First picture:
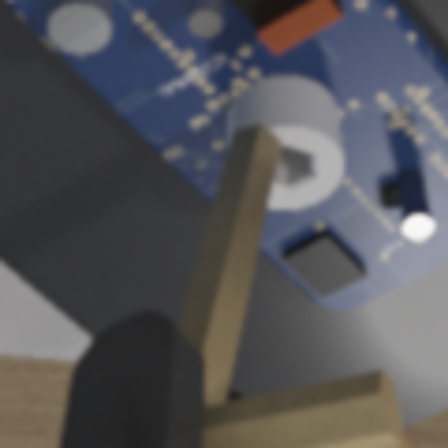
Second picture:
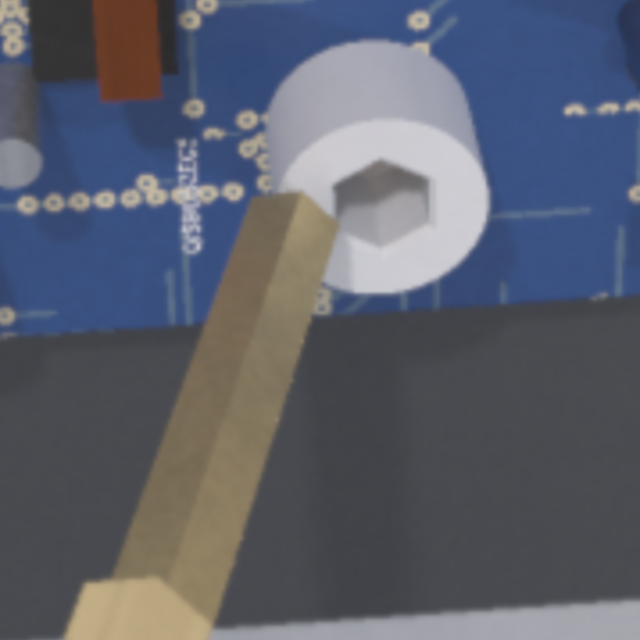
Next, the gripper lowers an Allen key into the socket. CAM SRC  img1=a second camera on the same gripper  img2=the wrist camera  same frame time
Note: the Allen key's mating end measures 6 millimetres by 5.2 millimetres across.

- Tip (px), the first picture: (255, 146)
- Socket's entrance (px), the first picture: (286, 169)
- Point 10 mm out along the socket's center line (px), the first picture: (291, 235)
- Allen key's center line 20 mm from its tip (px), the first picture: (230, 249)
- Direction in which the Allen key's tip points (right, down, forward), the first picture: [0.12, -0.36, 0.93]
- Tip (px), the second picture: (291, 227)
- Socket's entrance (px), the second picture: (381, 208)
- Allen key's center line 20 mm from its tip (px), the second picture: (212, 456)
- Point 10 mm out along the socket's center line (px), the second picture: (400, 316)
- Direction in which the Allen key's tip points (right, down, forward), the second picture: [0.22, -0.50, 0.84]
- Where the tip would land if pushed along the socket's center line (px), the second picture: (290, 218)
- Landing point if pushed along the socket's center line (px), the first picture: (255, 141)
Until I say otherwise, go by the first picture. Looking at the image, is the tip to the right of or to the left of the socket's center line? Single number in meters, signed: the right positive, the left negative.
-0.0031
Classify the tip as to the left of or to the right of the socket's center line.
Left
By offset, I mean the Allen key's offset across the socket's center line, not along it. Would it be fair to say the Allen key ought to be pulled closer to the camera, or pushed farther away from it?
pushed
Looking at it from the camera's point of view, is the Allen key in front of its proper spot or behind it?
front
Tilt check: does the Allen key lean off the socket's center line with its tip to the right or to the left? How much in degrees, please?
Right, 8 deg
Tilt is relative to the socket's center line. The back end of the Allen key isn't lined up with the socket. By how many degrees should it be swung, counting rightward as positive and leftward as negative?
+8°
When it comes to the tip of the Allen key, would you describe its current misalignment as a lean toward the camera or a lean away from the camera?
Away
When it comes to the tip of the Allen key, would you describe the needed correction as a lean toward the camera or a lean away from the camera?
Toward
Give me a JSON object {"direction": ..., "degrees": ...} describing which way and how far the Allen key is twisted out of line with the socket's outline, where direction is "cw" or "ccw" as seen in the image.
{"direction": "cw", "degrees": 15}
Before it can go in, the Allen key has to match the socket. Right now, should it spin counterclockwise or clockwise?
counterclockwise
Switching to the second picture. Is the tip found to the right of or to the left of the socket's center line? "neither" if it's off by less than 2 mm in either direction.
Left
